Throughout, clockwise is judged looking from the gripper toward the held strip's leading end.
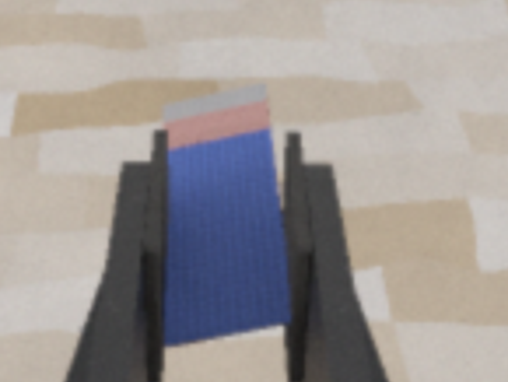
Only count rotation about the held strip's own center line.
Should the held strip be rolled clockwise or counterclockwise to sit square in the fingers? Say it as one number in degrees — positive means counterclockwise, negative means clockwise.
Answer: -15
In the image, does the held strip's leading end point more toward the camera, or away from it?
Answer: Away
